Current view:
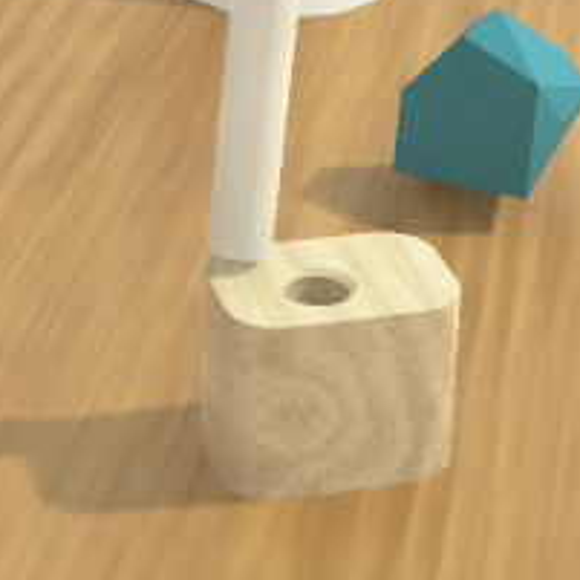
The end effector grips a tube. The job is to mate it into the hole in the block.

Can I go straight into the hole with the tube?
Not yet. Tilt the tube's rear end 4° to the left, pivoting on its tip. Move the tube 15.7 mm to the right and 9.4 mm nearer to the camera. Then guide it straight in.
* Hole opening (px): (316, 286)
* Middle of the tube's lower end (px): (239, 245)
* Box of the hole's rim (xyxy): [283, 270, 350, 302]
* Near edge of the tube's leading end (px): (238, 260)
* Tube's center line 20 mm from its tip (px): (248, 156)
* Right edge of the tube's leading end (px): (271, 248)
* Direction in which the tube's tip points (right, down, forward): [-0.09, 0.91, 0.41]
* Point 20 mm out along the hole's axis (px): (320, 195)
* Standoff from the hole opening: 3.5 mm
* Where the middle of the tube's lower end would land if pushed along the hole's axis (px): (238, 260)
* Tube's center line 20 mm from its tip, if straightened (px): (241, 155)
